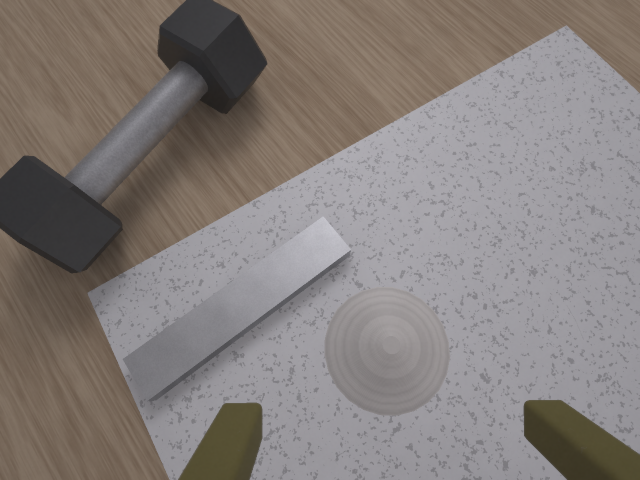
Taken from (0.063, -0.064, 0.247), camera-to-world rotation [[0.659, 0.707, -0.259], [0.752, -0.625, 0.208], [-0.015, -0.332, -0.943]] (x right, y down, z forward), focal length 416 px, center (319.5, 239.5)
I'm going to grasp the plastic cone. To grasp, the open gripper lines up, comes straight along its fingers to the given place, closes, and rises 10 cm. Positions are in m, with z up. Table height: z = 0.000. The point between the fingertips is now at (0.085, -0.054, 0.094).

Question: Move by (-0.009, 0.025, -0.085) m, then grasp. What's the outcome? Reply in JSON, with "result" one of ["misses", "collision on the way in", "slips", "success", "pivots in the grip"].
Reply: {"result": "slips"}

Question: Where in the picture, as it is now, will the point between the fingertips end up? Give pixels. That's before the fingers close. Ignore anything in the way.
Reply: (389, 362)

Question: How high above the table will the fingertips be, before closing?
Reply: 0.009 m

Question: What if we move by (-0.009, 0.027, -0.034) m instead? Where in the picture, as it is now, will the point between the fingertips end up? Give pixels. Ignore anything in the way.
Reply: (410, 350)

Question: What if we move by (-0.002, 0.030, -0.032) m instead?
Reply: (427, 359)
